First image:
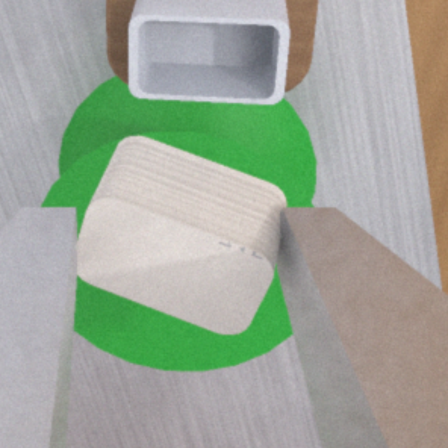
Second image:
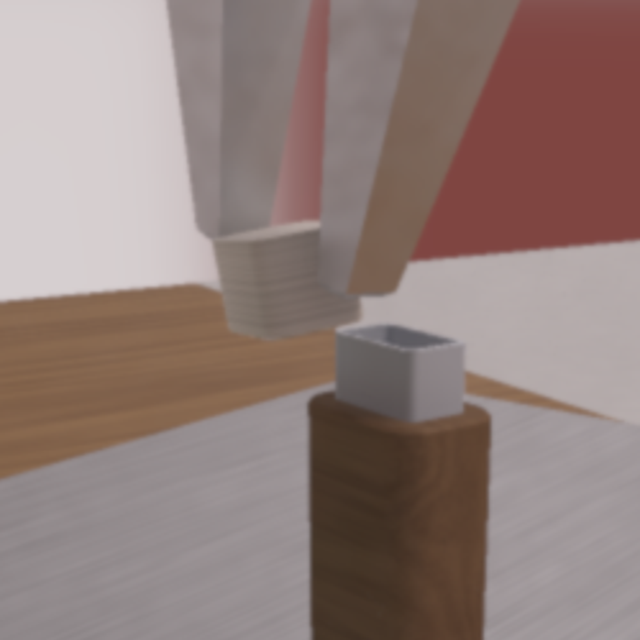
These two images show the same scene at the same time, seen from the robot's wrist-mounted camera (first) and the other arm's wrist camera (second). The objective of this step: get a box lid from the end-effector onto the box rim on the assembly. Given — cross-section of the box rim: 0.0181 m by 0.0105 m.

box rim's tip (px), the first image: (207, 60)
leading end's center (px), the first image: (191, 200)
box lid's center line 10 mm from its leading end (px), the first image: (173, 254)
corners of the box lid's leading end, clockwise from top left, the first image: (123, 127), (294, 190), (256, 268), (98, 209)
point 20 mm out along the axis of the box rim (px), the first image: (201, 145)
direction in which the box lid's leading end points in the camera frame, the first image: [0.27, -0.55, 0.79]
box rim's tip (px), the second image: (399, 336)
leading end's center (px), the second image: (295, 325)
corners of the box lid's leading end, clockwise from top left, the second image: (224, 331), (315, 311), (371, 319), (272, 342)
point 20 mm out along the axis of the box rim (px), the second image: (401, 188)
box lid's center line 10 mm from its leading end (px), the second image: (280, 249)
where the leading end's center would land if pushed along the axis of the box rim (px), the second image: (295, 350)
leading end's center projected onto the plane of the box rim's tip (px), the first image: (192, 186)
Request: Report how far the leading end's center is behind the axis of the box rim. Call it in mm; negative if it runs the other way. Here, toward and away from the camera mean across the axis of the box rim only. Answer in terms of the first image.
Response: 17.0
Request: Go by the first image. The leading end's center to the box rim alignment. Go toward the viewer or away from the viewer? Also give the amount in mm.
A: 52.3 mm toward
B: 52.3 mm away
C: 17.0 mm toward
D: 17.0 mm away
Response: C
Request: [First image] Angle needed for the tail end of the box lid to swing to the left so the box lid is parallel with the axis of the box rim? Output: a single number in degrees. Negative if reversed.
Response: -8.7
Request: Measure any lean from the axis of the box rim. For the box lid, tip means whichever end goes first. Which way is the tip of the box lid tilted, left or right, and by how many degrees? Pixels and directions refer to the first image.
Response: Right, 8.7 degrees
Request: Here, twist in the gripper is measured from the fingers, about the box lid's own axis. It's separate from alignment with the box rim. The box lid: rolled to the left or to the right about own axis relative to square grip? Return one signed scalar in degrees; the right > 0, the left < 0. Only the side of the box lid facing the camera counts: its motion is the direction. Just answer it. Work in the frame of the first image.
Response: 13.9
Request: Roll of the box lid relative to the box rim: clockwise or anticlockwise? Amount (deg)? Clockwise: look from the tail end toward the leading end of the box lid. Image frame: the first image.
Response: 15.3° clockwise
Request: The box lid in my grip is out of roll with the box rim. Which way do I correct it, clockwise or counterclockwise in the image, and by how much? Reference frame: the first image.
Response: Counterclockwise, by 15.3°.
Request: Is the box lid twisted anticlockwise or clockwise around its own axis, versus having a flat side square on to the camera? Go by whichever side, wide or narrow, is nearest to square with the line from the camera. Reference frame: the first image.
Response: clockwise
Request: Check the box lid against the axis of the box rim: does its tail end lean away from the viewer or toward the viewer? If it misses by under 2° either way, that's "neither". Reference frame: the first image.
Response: away
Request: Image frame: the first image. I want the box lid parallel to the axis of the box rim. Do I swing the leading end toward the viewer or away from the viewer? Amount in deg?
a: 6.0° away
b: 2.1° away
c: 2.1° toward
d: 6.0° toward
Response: a
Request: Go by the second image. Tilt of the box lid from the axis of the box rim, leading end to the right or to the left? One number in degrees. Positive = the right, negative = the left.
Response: 9.9
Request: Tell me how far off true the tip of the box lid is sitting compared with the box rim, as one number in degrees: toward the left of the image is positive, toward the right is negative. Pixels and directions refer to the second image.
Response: -9.9°
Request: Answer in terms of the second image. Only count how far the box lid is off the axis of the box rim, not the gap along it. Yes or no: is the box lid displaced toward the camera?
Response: Yes
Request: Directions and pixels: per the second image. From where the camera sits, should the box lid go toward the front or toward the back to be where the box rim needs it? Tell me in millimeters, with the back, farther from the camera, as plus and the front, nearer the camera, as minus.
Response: +9.5 mm
